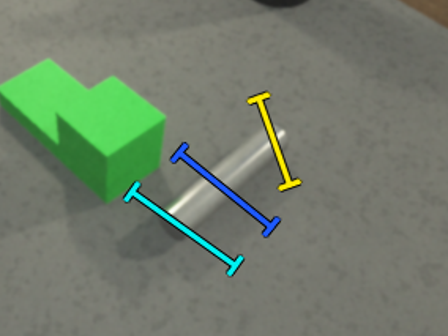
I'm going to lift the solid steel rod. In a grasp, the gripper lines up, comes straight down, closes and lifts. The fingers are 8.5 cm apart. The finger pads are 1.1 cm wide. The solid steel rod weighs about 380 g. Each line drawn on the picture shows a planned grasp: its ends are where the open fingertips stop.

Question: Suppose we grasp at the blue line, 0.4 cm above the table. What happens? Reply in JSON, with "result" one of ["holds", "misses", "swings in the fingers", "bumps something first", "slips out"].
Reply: {"result": "holds"}
